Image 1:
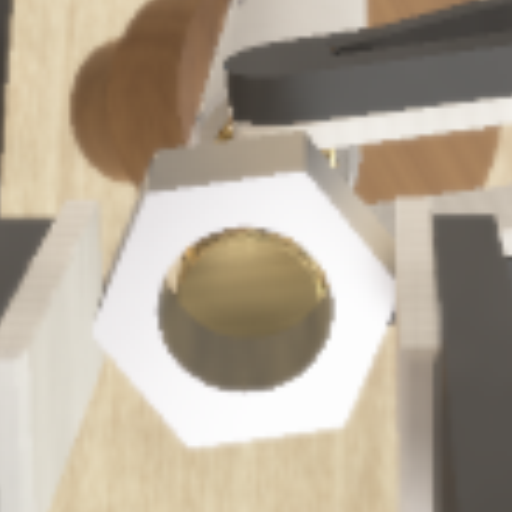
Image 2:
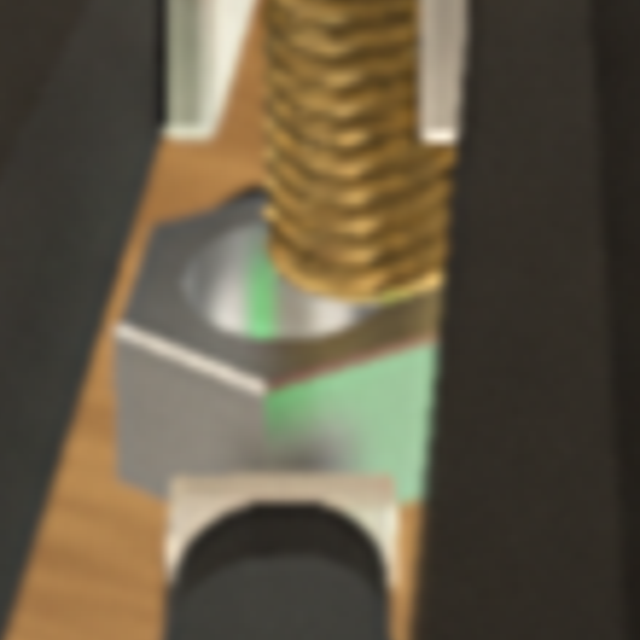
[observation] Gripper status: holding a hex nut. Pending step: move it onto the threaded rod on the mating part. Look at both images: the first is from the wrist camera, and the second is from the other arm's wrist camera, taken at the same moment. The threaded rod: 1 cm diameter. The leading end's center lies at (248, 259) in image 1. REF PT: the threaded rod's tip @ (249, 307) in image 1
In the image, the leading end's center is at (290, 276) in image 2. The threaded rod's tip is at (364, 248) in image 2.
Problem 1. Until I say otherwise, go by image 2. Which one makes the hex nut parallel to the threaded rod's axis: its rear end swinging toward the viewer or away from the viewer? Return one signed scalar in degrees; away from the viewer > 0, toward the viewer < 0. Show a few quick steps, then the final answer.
Leading end at (290, 276)
10 mm back along its center line: (292, 452)
If it were straight, that would be at (292, 447)
The difference has a component of 5.5 px toward the viewer
At about 13.06 px/mm, that's 5.5 / 13.06 = 0.4 mm
Its rear end leans asin(0.4 / 10) = 2° that way, so its leading end points away from the viewer
So: 2
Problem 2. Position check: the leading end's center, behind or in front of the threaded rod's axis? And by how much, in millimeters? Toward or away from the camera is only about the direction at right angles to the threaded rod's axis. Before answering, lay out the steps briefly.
Image 2: leading end at (290, 276), threaded rod at (364, 248)
Image 1: leading end at (248, 259), threaded rod at (249, 307)
Let g be the gap along the axis, d the offset away from image 2's camera, and s the offset to the right in image 2
s ≈ -3.7 mm
In image 2 it looks 1.2 mm out along the axis: 0.83 g - 0.56 d - 0.01 s = 1.2
In image 1 it looks -0.5 mm across the axis (right is positive): -0.98 d + 0.18 s = -0.5
Solving: g = 1.3 mm, d = -0.2 mm
So: in front, 0.2 mm
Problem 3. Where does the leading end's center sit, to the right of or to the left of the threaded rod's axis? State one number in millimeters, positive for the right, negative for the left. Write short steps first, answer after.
Leading end at (290, 276), threaded rod at (364, 248)
Gap along the axis ≈ 1.3 mm
Pushed straight on, it lands at (289, 253)
Its miss has a component of 75.0 px to the left
Scale that way ≈ 20.08 px/mm
Offset = 75.0 / 20.08 = 3.7 mm
So: -3.7
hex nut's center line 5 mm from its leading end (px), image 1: (247, 289)
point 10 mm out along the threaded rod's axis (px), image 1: (238, 371)
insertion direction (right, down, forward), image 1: [0.01, -0.21, 0.98]
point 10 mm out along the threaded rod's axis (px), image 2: (365, 418)
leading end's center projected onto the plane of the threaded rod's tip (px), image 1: (250, 252)
